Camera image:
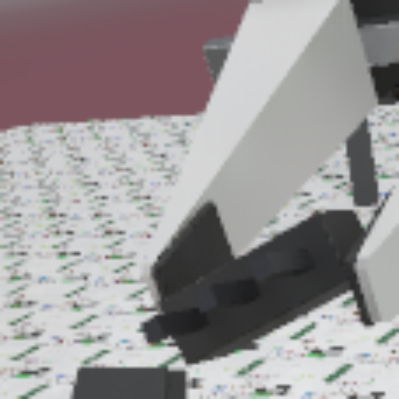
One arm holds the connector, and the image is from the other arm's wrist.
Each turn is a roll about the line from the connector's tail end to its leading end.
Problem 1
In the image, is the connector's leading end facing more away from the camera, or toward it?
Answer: toward
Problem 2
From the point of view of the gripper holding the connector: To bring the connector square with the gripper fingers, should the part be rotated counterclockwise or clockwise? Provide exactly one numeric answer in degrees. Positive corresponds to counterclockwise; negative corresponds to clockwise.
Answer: 24
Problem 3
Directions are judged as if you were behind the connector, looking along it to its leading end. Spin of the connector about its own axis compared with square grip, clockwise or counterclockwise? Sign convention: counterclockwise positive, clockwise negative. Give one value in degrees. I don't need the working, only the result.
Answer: -24
